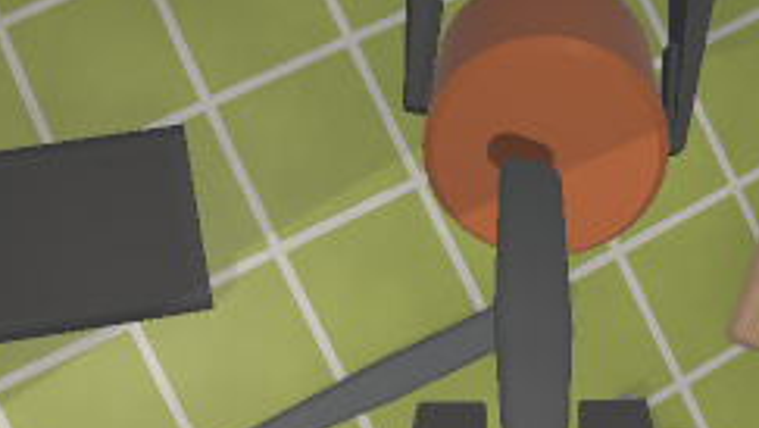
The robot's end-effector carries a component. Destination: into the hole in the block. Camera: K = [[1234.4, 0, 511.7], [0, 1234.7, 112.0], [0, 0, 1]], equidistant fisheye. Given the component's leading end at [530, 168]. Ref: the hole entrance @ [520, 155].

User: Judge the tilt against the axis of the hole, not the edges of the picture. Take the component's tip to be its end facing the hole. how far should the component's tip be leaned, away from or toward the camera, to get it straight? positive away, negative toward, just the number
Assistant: -4.1°

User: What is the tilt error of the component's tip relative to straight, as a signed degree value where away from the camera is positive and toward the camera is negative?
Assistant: +4.1°

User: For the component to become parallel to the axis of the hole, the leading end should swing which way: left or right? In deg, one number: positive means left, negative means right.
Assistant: -0.6

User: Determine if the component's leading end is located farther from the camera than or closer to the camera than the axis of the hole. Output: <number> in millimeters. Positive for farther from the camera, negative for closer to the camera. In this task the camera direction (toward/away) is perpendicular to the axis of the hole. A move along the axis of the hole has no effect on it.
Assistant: -6.6

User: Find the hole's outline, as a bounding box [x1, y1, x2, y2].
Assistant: [486, 132, 554, 178]

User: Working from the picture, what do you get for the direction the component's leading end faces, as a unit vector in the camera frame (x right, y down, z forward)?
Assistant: [0.01, -0.35, 0.94]

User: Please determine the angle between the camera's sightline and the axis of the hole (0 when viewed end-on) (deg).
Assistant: 26.8 deg

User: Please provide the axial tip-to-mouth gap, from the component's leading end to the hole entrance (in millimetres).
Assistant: 18.6 mm

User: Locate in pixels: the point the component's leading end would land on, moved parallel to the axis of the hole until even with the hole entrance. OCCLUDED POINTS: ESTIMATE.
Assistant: [530, 127]

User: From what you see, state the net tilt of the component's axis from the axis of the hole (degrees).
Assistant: 4.1 deg
